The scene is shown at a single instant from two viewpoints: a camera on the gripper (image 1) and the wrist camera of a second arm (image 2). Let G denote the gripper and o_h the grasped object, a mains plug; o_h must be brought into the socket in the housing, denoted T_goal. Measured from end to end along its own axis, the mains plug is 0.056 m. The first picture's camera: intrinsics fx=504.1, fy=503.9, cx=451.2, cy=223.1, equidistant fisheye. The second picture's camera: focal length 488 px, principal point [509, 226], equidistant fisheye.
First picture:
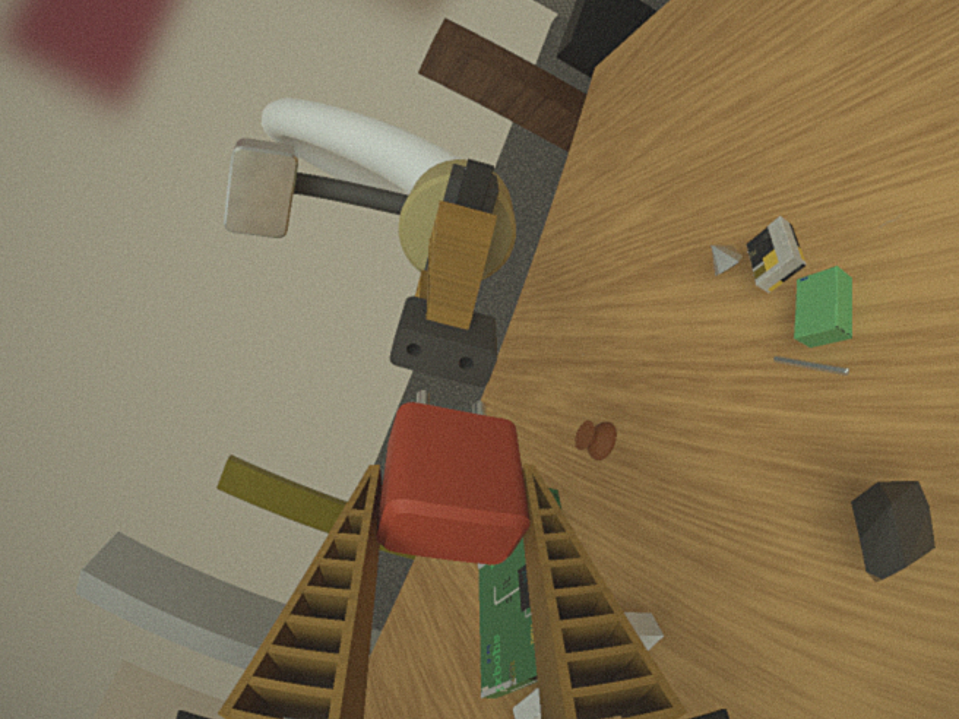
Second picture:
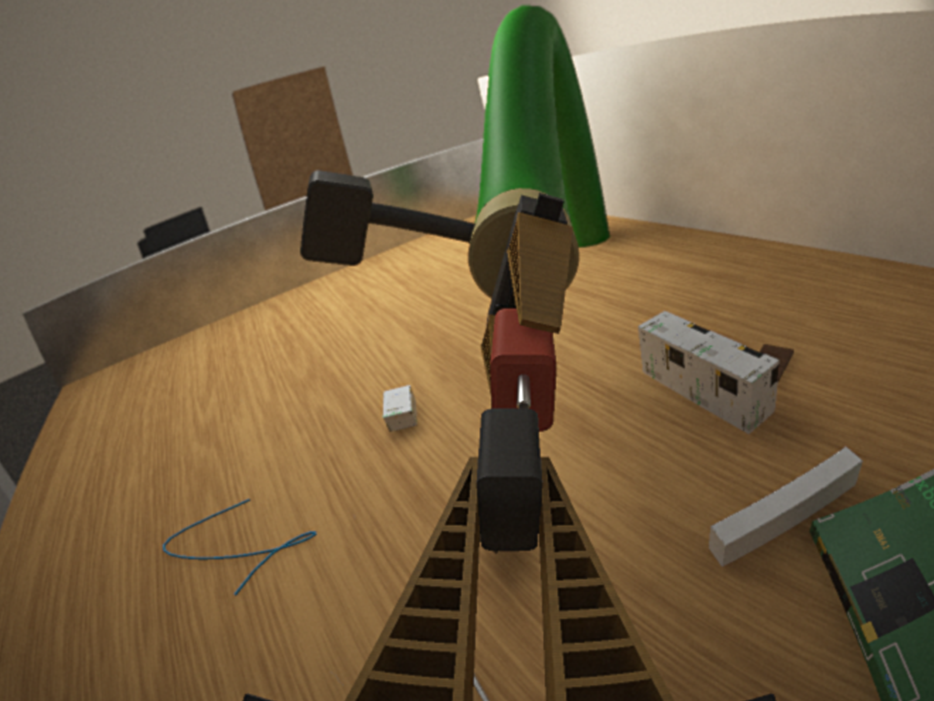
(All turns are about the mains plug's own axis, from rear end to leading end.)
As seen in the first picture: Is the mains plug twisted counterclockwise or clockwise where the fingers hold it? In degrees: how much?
Clockwise, 15 degrees

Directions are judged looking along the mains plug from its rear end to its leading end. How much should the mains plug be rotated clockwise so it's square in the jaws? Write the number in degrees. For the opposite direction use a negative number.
-15

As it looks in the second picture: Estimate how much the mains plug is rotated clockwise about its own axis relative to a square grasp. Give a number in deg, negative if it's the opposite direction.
-15

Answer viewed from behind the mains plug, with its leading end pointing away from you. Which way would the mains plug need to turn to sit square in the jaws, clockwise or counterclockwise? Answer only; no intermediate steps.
Counterclockwise
